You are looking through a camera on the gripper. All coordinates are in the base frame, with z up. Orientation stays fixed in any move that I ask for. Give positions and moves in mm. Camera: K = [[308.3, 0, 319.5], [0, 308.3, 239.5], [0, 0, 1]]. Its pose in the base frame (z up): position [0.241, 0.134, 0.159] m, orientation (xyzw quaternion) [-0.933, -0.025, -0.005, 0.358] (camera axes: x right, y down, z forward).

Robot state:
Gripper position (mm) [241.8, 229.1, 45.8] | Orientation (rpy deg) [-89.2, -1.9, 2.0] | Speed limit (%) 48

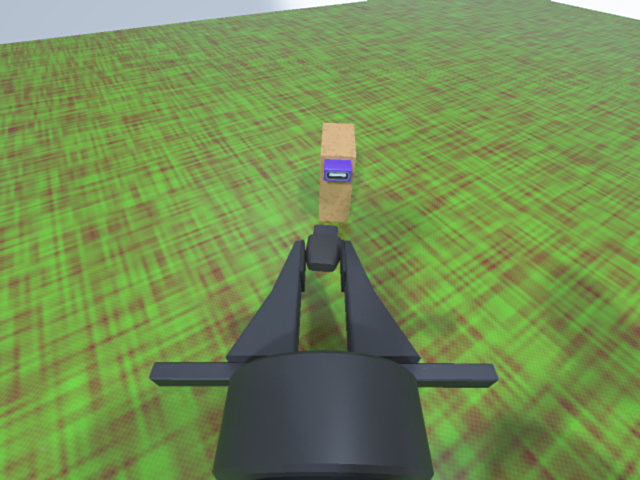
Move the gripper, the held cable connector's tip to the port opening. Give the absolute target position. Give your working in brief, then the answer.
Now at [241.8, 229.1, 45.8]
Move by [5.4, 40.8, 3.0]
x: 241.8 + 5.4 = 247.2
y: 229.1 + 40.8 = 269.9
z: 45.8 + 3.0 = 48.8
Final answer: [247.2, 269.9, 48.8]
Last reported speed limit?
48%
